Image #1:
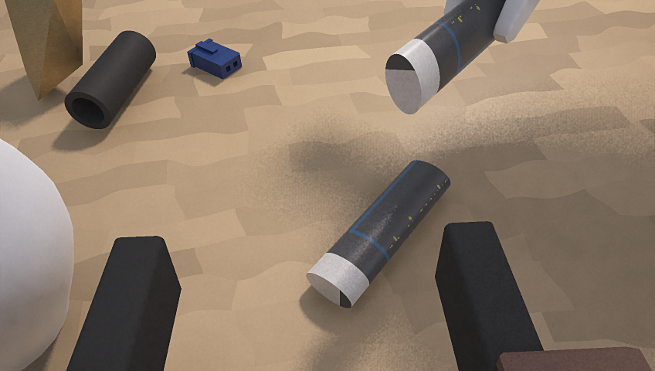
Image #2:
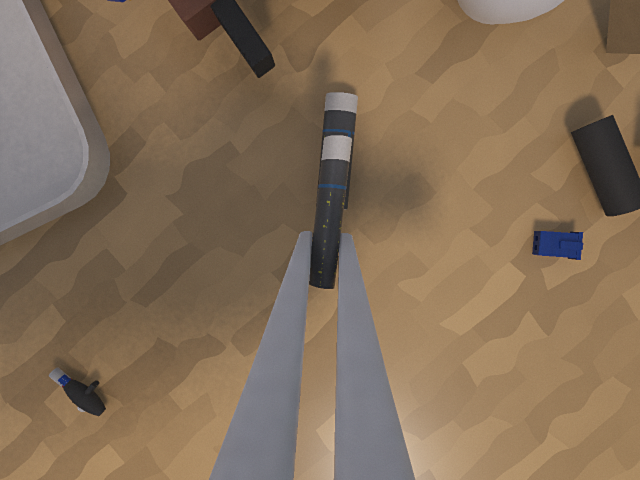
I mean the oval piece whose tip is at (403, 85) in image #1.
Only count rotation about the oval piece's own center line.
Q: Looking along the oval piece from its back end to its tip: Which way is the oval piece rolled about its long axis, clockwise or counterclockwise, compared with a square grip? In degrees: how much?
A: clockwise, 18°
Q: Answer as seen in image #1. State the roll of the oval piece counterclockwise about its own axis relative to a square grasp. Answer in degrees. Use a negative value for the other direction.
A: 18
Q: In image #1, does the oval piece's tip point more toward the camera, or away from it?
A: toward
